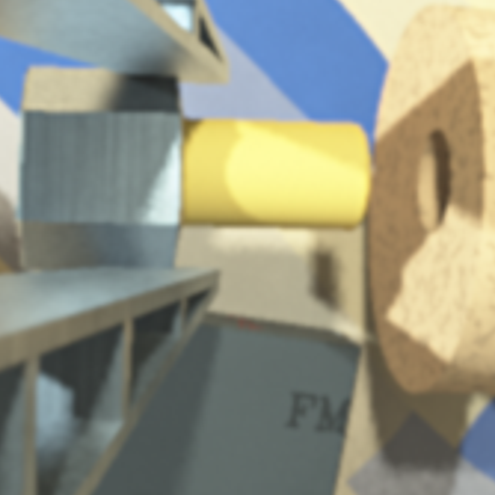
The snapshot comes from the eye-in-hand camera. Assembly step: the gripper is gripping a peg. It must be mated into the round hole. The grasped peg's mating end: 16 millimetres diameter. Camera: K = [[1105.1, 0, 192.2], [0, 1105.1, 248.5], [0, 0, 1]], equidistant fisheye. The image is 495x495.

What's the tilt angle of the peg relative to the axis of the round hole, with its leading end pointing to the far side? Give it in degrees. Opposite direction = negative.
0.0

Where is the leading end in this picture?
[358, 177]

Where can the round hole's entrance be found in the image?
[434, 181]

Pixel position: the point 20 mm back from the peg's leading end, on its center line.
[225, 173]

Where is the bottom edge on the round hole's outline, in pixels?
[431, 234]

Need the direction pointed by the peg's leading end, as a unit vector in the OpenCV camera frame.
[1.00, 0.02, 0.09]

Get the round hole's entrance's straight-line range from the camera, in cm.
17.0 cm

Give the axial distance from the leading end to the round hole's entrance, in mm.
12.1

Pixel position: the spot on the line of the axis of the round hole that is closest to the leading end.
[357, 177]

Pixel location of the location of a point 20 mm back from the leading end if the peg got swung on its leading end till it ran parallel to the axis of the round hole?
[226, 170]

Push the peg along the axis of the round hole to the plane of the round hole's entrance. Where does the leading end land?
[435, 181]
